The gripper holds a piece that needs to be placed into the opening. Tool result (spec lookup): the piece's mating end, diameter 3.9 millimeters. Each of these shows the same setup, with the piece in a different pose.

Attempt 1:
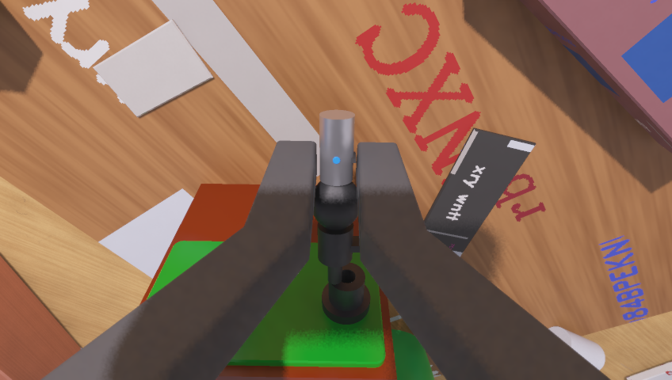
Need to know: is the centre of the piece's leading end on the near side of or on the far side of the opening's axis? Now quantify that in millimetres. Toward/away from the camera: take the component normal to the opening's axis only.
Near side, 2 mm

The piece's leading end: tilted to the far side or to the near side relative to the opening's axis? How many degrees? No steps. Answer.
Near side, 10°

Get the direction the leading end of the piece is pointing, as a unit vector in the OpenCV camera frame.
[-0.01, 0.89, 0.46]

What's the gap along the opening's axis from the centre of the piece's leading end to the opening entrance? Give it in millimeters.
0 mm

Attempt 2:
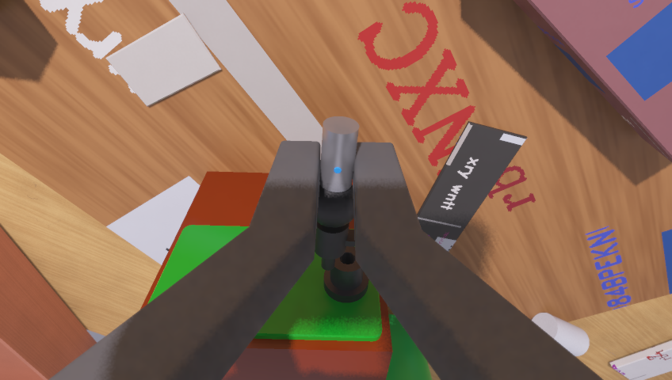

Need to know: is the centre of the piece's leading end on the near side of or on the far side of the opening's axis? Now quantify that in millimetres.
Near side, 4 mm

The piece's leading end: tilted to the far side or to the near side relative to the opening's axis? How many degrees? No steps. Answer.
0°

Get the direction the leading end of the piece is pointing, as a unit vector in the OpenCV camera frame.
[-0.07, 0.78, 0.63]

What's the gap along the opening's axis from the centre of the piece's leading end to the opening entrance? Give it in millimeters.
1 mm

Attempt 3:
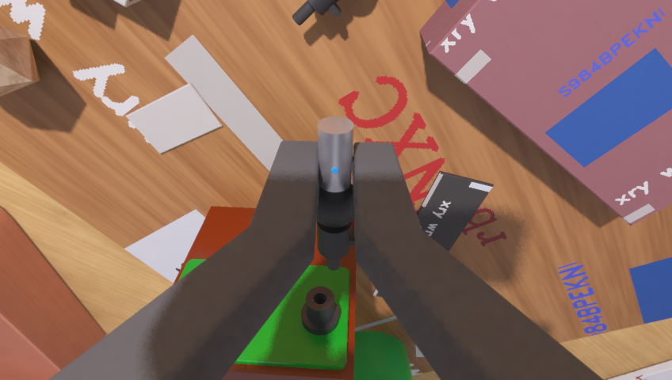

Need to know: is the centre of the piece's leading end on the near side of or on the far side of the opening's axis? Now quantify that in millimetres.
Near side, 8 mm

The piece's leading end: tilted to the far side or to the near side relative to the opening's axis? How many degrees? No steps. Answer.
0°

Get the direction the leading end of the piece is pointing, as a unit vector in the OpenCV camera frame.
[-0.01, 0.78, 0.63]

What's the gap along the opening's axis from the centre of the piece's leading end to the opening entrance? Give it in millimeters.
28 mm

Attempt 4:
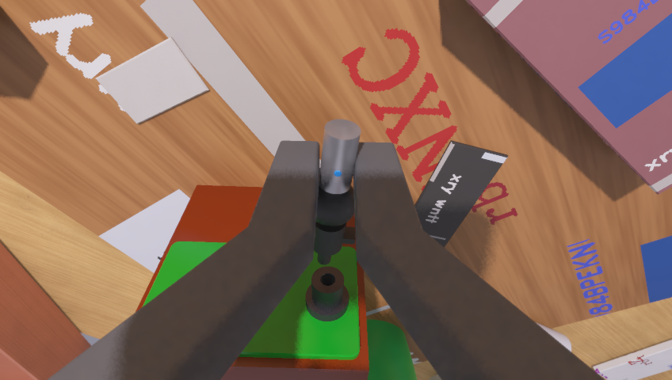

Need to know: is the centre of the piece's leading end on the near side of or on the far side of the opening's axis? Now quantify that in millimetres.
0 mm

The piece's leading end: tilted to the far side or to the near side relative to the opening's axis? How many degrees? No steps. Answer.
Far side, 3°

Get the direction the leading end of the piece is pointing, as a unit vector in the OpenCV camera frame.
[-0.11, 0.73, 0.68]

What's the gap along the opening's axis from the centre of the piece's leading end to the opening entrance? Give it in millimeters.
9 mm

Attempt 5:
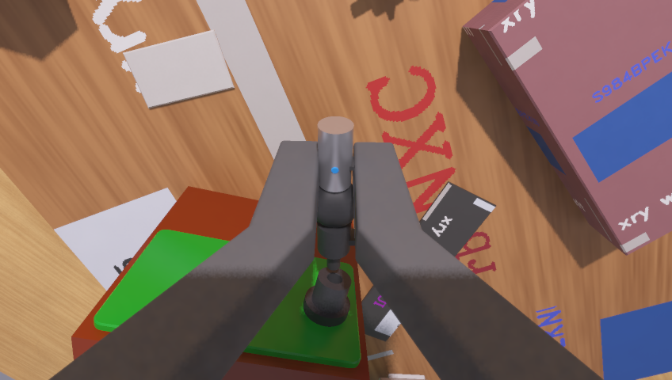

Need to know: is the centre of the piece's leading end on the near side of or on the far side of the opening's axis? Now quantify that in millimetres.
0 mm

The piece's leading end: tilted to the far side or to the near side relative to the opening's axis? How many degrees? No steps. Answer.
Far side, 15°

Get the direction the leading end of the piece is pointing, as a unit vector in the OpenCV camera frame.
[-0.01, 0.78, 0.63]

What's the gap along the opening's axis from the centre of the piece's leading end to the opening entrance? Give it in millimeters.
4 mm

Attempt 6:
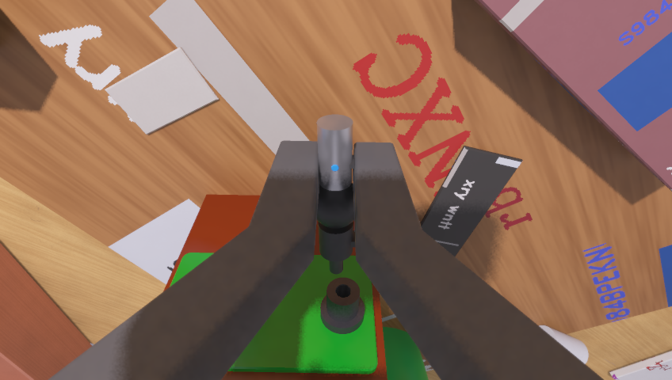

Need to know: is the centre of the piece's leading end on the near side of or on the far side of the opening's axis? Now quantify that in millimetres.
0 mm

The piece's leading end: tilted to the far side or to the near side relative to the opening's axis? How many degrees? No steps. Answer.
Near side, 3°

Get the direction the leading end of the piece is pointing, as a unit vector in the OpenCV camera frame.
[0.01, 0.81, 0.59]

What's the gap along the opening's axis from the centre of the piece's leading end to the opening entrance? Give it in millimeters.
10 mm

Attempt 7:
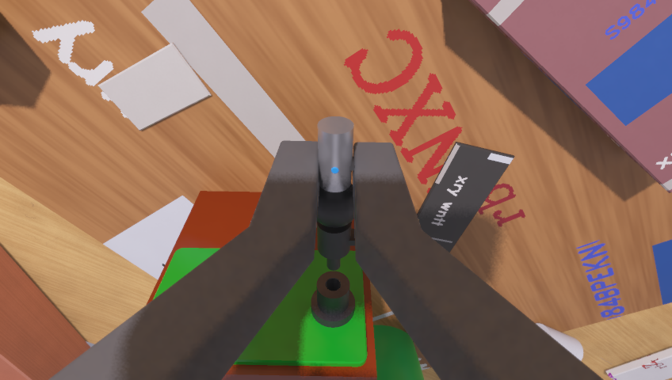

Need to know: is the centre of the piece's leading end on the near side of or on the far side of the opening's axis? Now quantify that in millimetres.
0 mm

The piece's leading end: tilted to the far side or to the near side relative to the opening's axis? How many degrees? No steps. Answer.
0°

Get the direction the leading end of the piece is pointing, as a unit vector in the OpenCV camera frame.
[-0.01, 0.78, 0.63]

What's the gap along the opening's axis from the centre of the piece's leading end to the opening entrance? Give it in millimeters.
9 mm

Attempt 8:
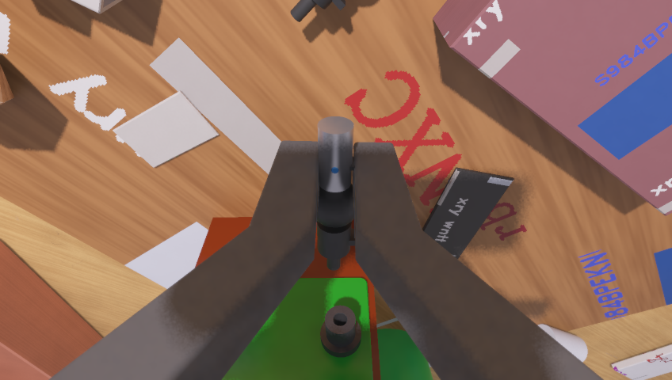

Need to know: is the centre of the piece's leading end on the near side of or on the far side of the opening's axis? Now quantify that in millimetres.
Far side, 3 mm

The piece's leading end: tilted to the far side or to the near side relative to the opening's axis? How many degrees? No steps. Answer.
Near side, 3°

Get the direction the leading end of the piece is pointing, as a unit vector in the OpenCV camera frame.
[-0.01, 0.78, 0.63]

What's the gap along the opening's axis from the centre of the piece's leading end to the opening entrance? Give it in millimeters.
25 mm
